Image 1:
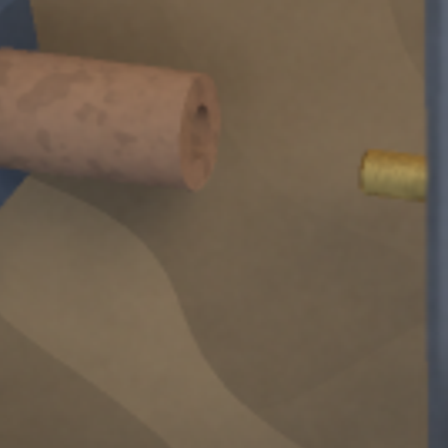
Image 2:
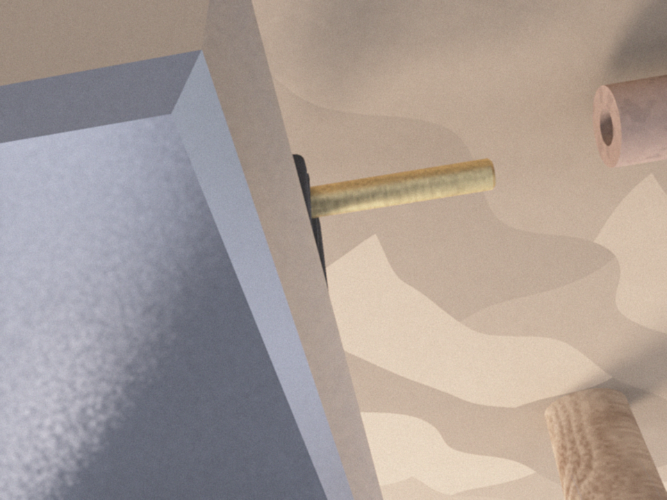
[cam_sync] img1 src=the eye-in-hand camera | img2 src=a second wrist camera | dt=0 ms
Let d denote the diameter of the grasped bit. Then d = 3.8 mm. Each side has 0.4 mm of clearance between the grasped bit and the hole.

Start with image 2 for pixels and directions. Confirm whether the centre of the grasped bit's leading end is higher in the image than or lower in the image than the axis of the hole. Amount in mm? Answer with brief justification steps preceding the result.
Leading end at (492, 173), hole at (606, 127)
Gap along the axis ≈ 14.3 mm
Pushed straight in, it lands at (616, 153)
Its miss has a component of 28.0 px down in the image
Scale that way ≈ 8.5 px/mm
Offset = 28.0 / 8.5 = 3.3 mm
So: 3.3 mm lower
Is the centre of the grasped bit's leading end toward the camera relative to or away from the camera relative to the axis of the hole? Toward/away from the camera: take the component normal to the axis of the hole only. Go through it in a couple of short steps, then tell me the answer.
Image 2: leading end at (492, 173), hole at (606, 127)
Image 1: leading end at (363, 171), hole at (200, 132)
Let g be the gap along the axis, d the offset away from image 2's camera, and s the offset downward in image 2
s ≈ 3.3 mm
In image 2 it looks 12.9 mm out along the axis: 0.95 g + 0.31 d - 0.01 s = 12.9
In image 1 it looks 1.5 mm across the axis (down is positive): -0.97 d - 0.24 s = 1.5
Solving: g = 14.4 mm, d = -2.4 mm
So: toward
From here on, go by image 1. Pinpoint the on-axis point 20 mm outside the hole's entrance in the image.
(442, 162)
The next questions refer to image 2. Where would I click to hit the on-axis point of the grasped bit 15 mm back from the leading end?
(367, 193)
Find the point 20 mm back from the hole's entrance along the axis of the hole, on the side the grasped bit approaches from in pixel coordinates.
(439, 154)
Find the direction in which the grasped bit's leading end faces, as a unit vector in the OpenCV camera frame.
[0.99, -0.15, -0.08]
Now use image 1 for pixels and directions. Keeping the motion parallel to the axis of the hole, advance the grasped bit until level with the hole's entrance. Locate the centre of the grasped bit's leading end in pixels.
(183, 149)
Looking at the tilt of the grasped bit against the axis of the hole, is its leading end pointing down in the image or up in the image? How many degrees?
0 deg
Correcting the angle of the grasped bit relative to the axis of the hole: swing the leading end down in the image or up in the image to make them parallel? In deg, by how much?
0 deg
